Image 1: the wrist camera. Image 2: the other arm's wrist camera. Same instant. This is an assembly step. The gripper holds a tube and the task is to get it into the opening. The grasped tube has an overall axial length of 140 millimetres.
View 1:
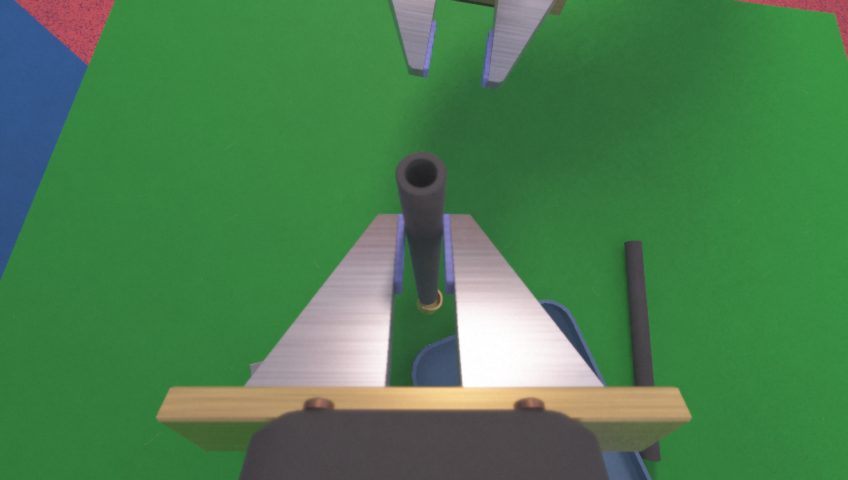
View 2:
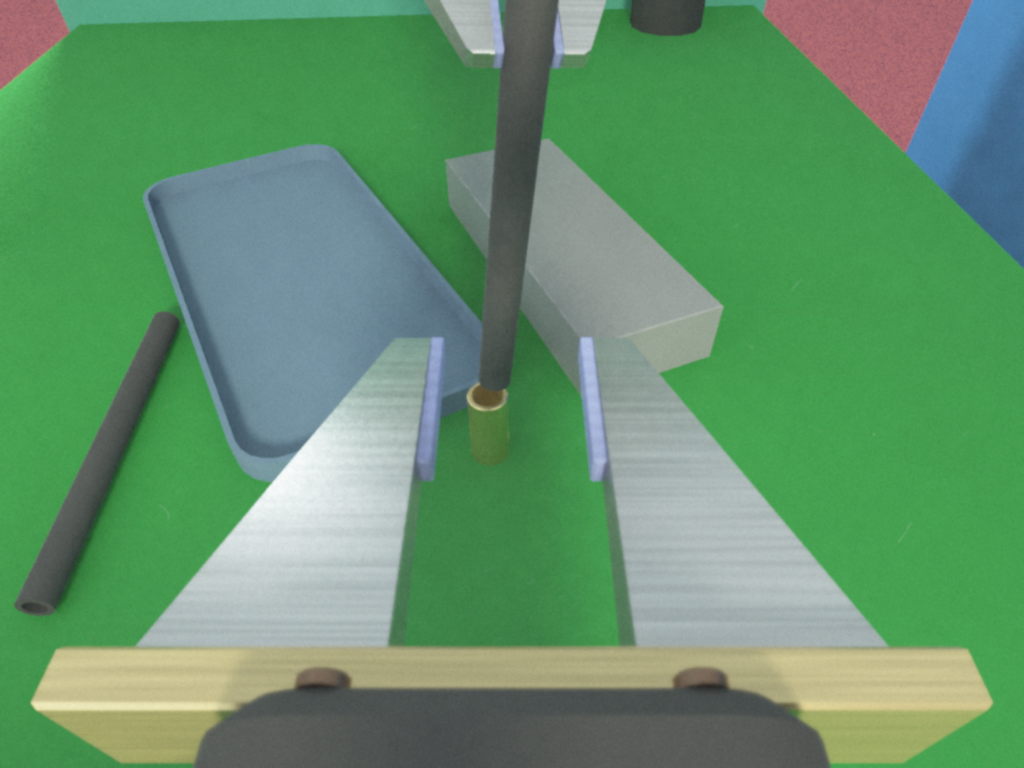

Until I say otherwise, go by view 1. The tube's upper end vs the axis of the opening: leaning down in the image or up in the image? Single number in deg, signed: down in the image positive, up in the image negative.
-4
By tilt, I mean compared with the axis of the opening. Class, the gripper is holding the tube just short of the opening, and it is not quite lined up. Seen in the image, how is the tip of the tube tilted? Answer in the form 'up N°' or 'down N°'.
down 4°
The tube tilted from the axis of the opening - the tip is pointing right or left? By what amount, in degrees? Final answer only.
Right, 5 degrees
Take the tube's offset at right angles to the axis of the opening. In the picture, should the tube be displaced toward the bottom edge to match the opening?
Yes
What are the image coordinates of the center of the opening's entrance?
(431, 298)
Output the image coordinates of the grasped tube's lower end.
(427, 295)
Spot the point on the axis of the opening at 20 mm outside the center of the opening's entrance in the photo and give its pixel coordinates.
(434, 294)
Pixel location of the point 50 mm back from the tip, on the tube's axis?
(426, 274)
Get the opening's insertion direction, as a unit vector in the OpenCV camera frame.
[-0.07, 0.27, 0.96]
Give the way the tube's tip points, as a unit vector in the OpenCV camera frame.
[0.02, 0.33, 0.94]
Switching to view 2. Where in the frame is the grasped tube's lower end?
(494, 378)
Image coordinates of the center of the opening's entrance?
(487, 394)
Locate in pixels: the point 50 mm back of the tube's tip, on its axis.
(506, 263)
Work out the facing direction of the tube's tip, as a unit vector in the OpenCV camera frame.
[-0.09, 0.66, 0.75]
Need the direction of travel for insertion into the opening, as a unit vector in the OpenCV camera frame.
[0.01, 0.70, 0.72]
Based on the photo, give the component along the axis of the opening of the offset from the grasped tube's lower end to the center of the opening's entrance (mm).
9 mm
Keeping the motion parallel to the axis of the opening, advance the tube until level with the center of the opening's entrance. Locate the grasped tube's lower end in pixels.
(495, 396)
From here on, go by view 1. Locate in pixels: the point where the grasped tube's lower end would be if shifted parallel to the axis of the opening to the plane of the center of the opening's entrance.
(426, 296)
